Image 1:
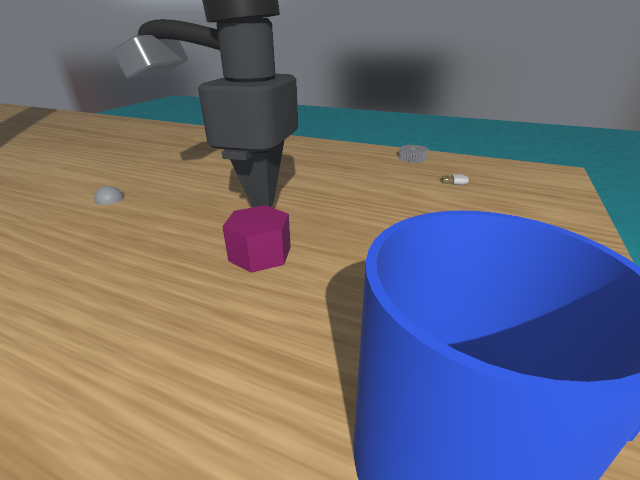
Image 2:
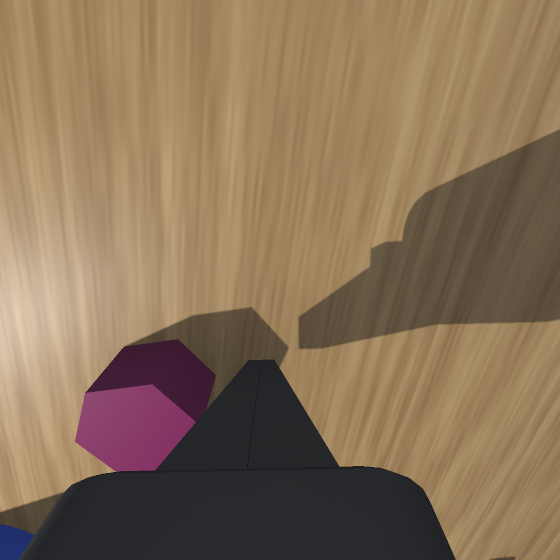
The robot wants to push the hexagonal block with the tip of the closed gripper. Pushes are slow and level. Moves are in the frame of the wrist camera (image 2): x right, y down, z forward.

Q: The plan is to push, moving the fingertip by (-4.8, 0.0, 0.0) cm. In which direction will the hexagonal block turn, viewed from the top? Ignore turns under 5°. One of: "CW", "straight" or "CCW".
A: CCW
